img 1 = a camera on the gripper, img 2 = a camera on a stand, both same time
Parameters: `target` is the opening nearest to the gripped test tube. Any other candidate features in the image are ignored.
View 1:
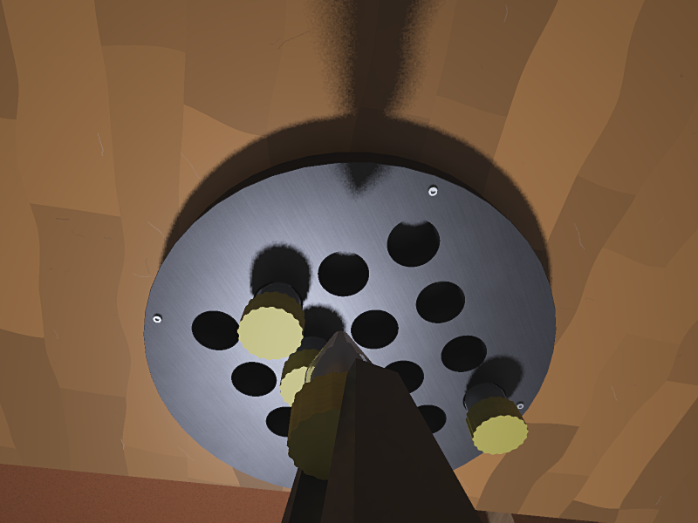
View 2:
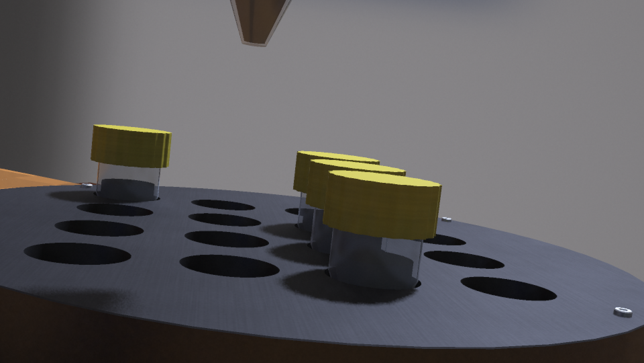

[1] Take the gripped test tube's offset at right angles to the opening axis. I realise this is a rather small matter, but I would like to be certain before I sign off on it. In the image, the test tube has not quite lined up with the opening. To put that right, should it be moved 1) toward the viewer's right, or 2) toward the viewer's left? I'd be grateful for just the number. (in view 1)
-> 1
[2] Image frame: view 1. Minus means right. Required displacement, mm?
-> -2 mm
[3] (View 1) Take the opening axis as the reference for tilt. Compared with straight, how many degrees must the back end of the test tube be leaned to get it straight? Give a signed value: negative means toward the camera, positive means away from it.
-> -2°
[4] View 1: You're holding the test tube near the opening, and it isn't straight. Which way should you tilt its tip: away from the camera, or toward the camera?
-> away
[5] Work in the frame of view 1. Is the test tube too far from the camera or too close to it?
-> Too close to the camera, by 4 mm.
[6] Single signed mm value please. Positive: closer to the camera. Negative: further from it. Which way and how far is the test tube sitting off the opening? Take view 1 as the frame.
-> 4
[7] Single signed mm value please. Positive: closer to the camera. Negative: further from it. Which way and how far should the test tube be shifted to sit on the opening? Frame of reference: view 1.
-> -4
